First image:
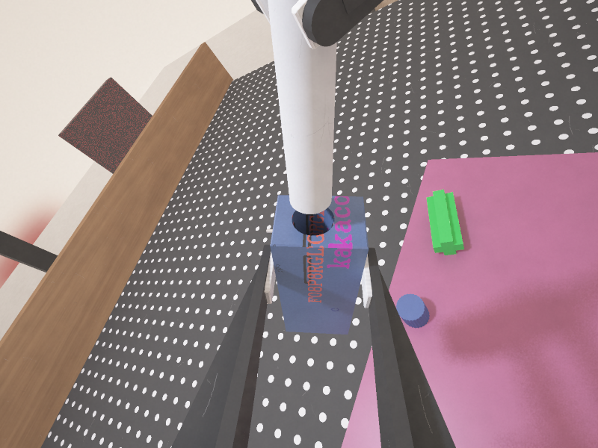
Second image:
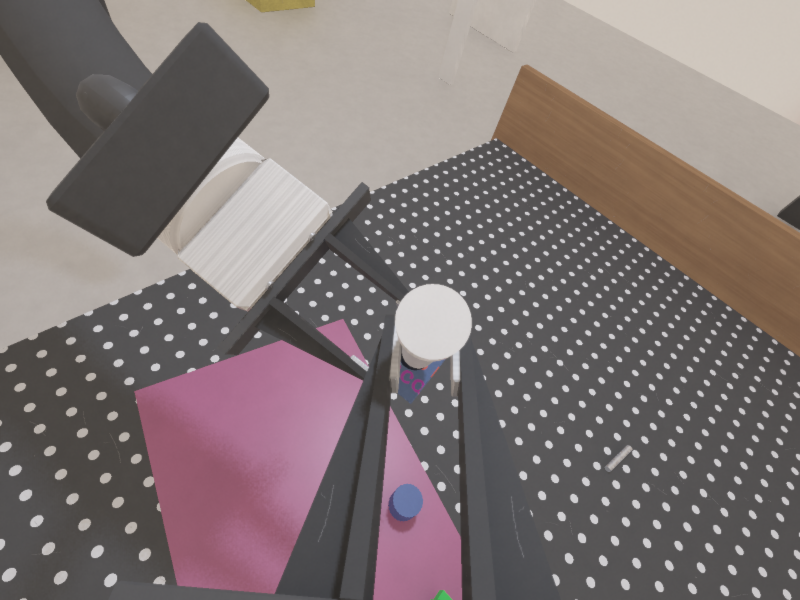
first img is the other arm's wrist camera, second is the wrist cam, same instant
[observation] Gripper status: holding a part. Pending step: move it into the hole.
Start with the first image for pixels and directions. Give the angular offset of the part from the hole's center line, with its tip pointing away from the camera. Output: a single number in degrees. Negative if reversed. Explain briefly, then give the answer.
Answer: If it were straight, the part would be seen about 45° from end-on
It's seen about 46° from end-on
Its tail end leans 46 - 45 = 1° further from the camera, so its tip points nearer to the camera
Answer: -1
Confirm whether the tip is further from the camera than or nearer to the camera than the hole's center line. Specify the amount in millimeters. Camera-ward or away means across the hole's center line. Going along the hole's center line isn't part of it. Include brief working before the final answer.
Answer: Tip at [310, 200], hole at [313, 218]
Gap along the axis ≈ 8.7 mm
Pushed straight in, it lands at [310, 216]
Its miss has a component of 2.6 px further from the camera
Scale that way ≈ 1.88 px/mm
Offset = 2.6 / 1.88 = 1.4 mm
Answer: Further, 1.4 mm
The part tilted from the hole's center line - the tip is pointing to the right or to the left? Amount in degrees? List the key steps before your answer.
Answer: Tip at [310, 200]
50 mm back along its center line: [305, 58]
If it were straight, that would be at [309, 60]
The difference has a component of 4.3 px to the left
At about 3.97 px/mm, that's 4.3 / 3.97 = 1.1 mm
Its tail end leans asin(1.1 / 50) = 1° that way, so its tip points to the right
Answer: Right, 1°
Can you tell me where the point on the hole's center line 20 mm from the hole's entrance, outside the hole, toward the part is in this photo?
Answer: [313, 180]
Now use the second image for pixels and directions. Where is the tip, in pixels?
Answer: [418, 351]
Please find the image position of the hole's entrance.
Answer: [415, 352]
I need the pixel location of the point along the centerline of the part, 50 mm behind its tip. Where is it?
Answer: [424, 340]
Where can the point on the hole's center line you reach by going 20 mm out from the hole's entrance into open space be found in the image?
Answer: [414, 349]
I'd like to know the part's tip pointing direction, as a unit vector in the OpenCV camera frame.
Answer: [0.01, 0.21, 0.98]
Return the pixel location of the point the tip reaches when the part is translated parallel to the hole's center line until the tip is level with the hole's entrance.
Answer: [418, 353]
